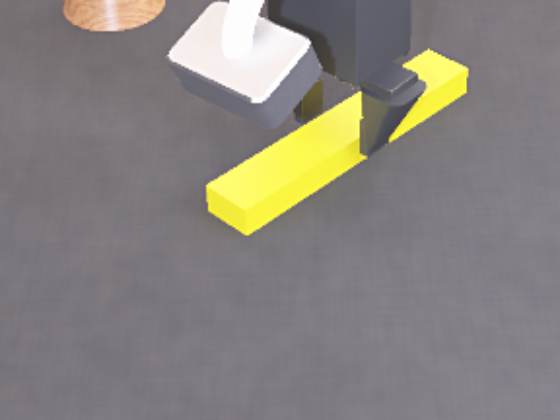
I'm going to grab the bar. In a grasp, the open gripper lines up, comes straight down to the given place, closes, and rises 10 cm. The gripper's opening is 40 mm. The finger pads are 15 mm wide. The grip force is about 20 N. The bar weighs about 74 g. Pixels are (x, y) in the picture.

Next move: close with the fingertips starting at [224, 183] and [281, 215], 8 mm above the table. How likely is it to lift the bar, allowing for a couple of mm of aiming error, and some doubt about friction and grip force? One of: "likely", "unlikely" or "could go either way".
likely
